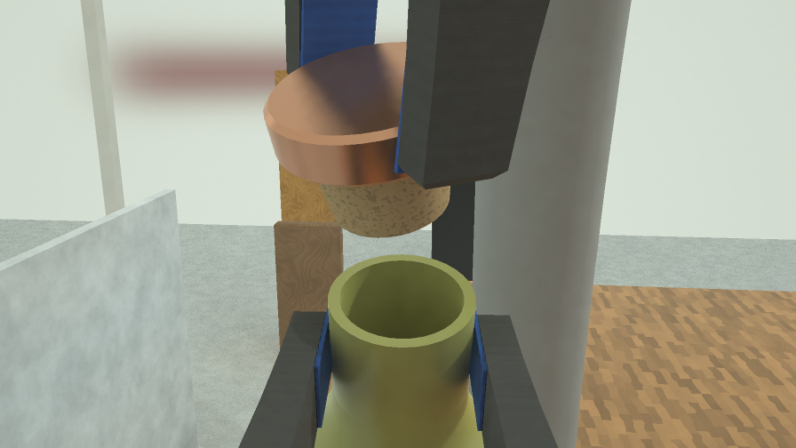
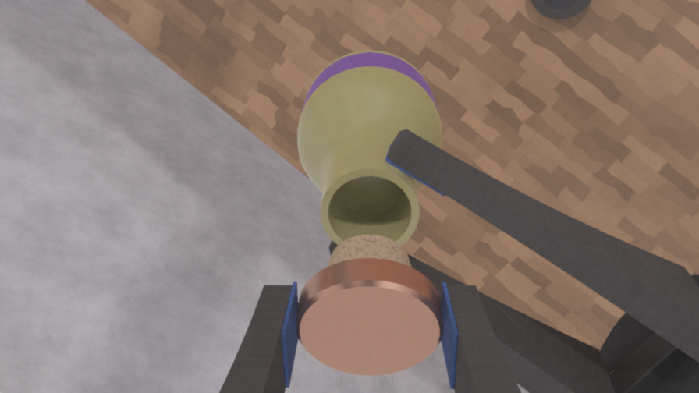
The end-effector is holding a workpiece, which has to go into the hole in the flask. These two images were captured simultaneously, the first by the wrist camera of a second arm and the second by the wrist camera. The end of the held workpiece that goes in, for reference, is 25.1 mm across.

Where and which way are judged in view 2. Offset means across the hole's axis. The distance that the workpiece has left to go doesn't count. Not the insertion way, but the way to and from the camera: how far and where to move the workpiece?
3 mm closer to the camera
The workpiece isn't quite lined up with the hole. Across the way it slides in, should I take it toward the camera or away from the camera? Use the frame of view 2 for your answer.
toward
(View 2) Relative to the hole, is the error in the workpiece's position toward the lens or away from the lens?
Away from the lens
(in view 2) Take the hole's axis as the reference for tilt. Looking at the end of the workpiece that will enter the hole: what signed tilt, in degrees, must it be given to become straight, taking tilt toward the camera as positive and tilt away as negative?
-10°
